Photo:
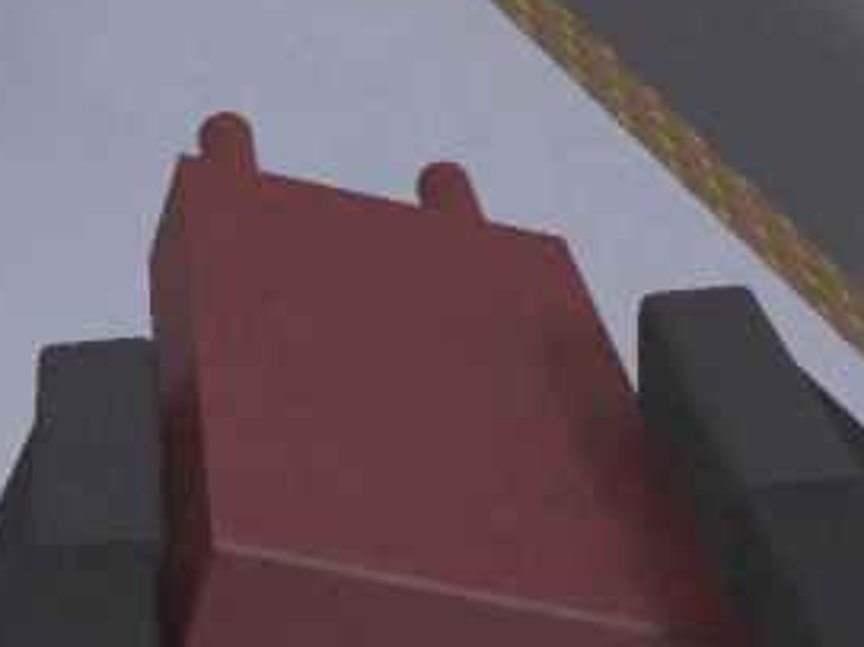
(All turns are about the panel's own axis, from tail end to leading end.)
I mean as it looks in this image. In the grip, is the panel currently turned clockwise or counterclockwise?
clockwise
